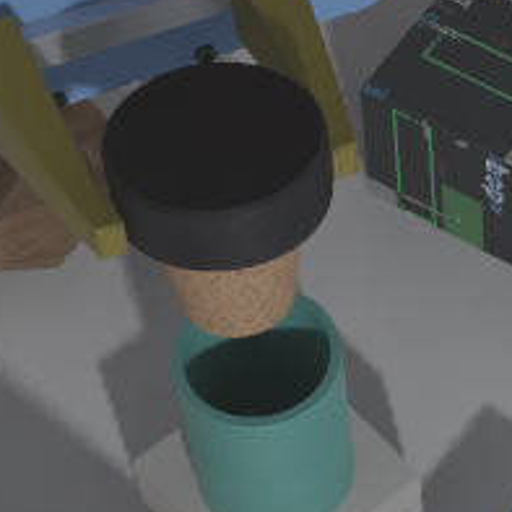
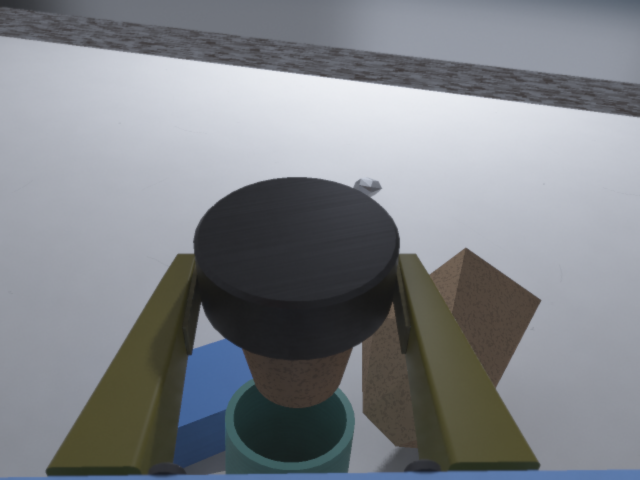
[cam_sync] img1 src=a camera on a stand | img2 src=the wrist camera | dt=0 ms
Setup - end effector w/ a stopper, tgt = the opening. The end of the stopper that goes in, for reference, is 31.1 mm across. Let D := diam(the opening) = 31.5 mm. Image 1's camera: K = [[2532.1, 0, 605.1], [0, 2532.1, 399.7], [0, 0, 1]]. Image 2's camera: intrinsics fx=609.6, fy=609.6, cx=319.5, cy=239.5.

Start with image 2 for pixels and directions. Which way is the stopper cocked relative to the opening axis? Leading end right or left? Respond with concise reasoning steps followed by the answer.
Leading end at (297, 369)
30 mm back along its center line: (297, 285)
If it were straight, that would be at (304, 273)
The difference has a component of 6.2 px left
At about 4.35 px/mm, that's 6.2 / 4.35 = 1.4 mm
Its back end leans asin(1.4 / 30) = 3° that way, so its leading end points right
Answer: Right
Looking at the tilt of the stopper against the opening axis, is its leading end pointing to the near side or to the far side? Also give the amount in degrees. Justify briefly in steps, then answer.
Leading end at (297, 369)
30 mm back along its center line: (297, 285)
If it were straight, that would be at (304, 273)
The difference has a component of 10.5 px to the near side
At about 2.5 px/mm, that's 10.5 / 2.5 = 4.2 mm
Its back end leans asin(4.2 / 30) = 8° that way, so its leading end points to the far side
Answer: Far side, 8 degrees
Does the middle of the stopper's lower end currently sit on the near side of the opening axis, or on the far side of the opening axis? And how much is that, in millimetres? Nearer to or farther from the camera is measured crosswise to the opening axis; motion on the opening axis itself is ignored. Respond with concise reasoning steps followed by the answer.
Image 2: leading end at (297, 369), opening at (290, 415)
Image 1: leading end at (238, 295), opening at (256, 354)
Let g be the gap along the axis, d the offset away from image 2's camera, and s the offset to the right in image 2
s ≈ 1.1 mm
In image 2 it looks 11.5 mm out along the axis: 0.68 g + 0.74 d = 11.5
In image 1 it looks 12.7 mm out along the axis: 0.55 g - 0.82 d - 0.18 s = 12.7
Solving: g = 19.7 mm, d = -2.5 mm
Answer: Near side, 2.5 mm
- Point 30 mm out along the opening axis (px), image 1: (242, 274)
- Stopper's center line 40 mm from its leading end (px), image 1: (217, 155)
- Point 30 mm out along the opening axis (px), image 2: (295, 332)
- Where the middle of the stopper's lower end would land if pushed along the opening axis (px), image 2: (294, 422)
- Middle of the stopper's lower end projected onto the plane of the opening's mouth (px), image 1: (247, 347)
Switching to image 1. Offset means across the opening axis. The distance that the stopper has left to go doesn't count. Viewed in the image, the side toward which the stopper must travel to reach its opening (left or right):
Right
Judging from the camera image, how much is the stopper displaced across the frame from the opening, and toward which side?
1.6 mm toward the left
